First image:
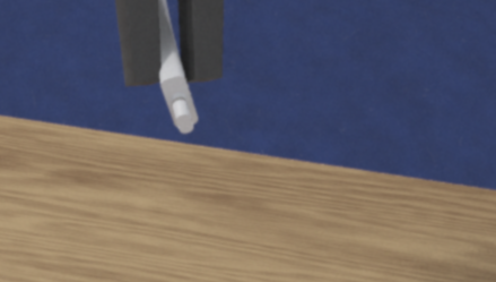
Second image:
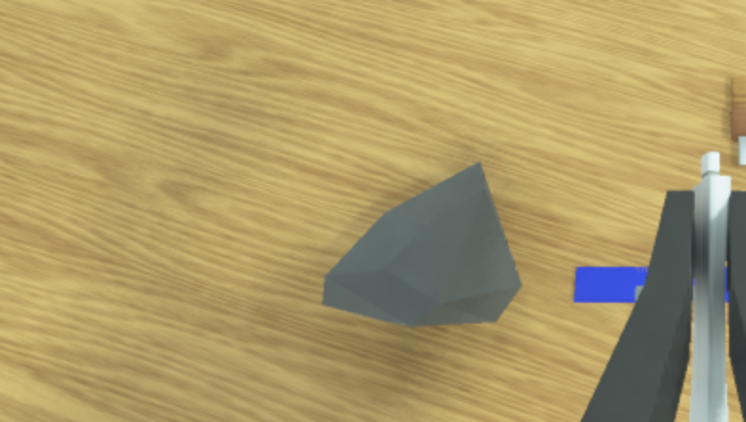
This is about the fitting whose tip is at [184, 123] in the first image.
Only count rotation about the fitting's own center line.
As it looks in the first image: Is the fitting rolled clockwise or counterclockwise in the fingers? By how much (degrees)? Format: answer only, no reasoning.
counterclockwise, 19 degrees
